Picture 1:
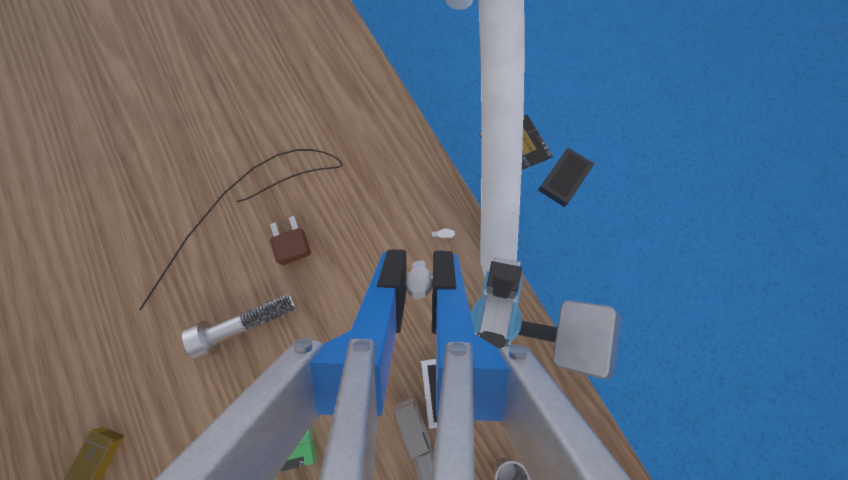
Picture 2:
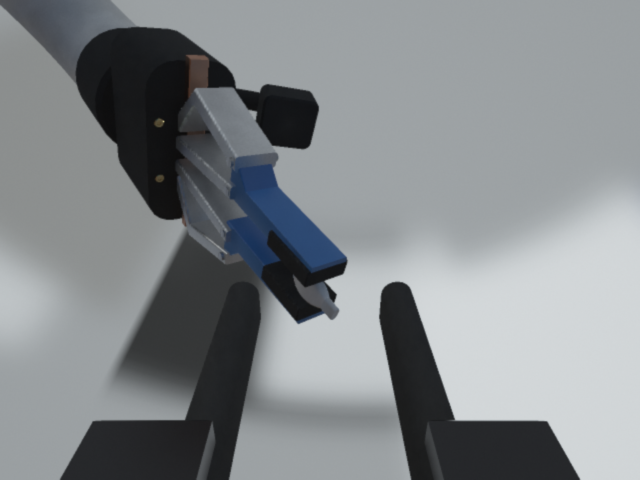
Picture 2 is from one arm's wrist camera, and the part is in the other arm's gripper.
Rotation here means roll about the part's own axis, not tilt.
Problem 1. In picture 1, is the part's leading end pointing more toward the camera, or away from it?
away

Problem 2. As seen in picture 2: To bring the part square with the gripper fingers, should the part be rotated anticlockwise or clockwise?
anticlockwise
